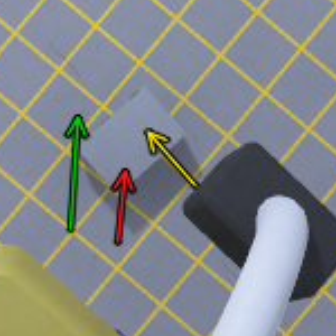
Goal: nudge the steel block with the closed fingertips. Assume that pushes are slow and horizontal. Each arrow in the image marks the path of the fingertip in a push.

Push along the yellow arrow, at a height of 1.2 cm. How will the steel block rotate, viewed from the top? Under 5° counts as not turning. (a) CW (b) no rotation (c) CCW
c
